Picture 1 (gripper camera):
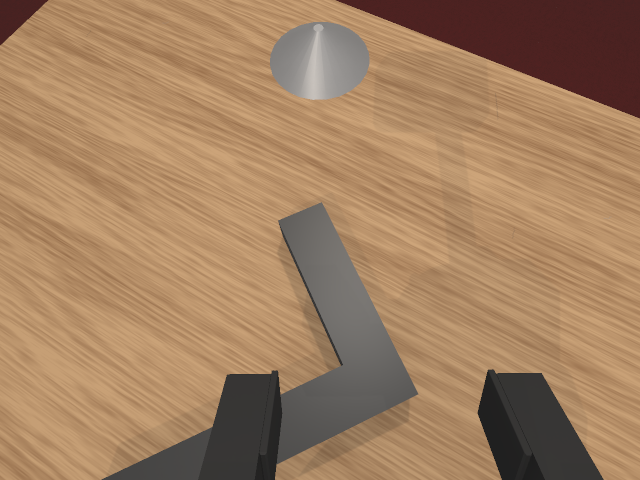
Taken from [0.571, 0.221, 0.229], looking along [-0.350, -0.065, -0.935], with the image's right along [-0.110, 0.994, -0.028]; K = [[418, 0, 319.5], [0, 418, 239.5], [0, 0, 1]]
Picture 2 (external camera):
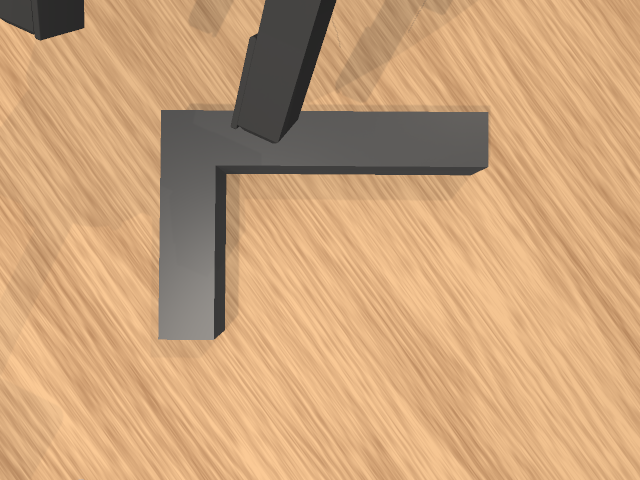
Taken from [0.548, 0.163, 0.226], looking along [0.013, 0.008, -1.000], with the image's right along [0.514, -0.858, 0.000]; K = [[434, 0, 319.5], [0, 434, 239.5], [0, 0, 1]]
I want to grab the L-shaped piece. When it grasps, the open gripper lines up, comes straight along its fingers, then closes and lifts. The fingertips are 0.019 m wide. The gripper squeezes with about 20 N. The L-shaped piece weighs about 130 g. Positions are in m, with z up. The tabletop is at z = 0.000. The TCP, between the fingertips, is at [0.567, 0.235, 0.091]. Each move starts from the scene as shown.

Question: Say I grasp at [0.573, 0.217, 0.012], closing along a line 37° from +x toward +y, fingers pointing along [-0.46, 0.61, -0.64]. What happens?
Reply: It's held firmly, and lifts cleanly.

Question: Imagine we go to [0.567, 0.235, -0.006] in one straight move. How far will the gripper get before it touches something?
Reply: About 0.061 m

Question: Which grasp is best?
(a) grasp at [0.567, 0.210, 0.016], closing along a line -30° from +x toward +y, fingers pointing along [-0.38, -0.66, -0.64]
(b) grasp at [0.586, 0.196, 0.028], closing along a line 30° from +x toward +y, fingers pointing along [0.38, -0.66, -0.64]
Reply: (b)

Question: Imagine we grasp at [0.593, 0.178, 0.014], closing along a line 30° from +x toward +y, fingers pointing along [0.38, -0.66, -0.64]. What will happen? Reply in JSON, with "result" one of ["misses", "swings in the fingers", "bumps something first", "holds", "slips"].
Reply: {"result": "holds"}

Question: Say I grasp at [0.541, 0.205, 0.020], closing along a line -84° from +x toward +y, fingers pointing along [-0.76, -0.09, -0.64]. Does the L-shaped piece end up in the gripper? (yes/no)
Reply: no

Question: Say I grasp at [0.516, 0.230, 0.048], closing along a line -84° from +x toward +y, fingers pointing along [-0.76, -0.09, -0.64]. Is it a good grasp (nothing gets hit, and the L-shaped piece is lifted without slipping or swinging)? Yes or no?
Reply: No

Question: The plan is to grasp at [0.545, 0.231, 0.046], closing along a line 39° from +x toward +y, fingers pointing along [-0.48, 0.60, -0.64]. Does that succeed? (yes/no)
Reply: no

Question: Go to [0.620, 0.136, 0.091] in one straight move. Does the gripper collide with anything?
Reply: No

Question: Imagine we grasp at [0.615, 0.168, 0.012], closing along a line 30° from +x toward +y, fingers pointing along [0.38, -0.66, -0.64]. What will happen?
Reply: It's held firmly, and lifts cleanly.

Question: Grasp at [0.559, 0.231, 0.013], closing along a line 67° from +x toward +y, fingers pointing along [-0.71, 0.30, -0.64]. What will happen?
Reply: It's held firmly, and lifts cleanly.
